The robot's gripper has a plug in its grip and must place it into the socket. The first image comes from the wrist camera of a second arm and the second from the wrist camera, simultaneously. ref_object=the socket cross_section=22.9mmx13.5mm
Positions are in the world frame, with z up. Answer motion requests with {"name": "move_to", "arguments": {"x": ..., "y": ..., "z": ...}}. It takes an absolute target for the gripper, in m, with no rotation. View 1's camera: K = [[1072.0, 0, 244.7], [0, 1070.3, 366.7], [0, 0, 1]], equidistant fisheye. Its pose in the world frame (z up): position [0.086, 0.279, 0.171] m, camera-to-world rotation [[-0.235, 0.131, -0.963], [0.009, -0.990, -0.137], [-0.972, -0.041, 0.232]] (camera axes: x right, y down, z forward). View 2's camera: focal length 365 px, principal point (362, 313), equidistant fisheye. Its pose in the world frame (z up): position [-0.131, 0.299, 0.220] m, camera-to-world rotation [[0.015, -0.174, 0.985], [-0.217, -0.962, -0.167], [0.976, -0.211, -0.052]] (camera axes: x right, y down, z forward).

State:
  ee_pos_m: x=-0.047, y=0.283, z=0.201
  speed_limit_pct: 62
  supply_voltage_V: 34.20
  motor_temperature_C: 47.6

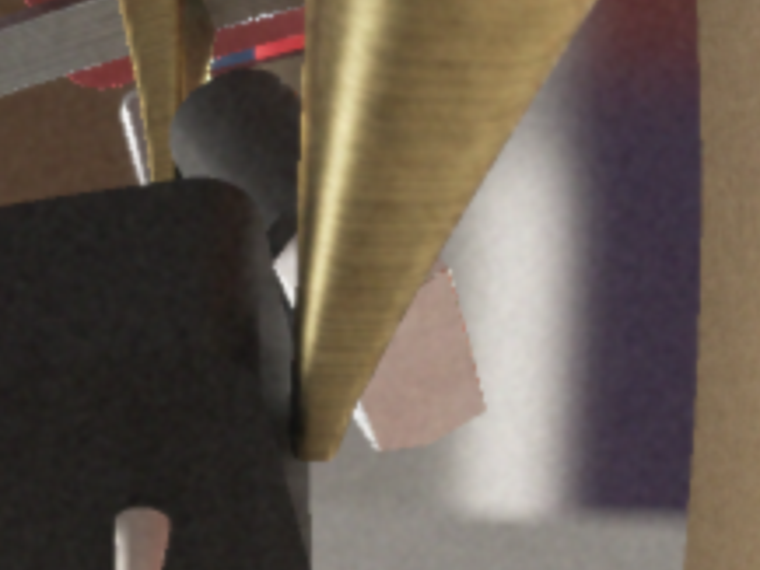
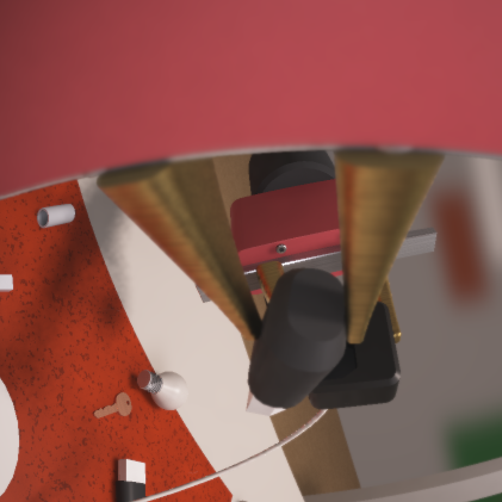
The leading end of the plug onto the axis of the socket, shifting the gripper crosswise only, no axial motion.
{"name": "move_to", "arguments": {"x": -0.036, "y": 0.289, "z": 0.224}}
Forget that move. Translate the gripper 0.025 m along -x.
{"name": "move_to", "arguments": {"x": -0.072, "y": 0.283, "z": 0.201}}
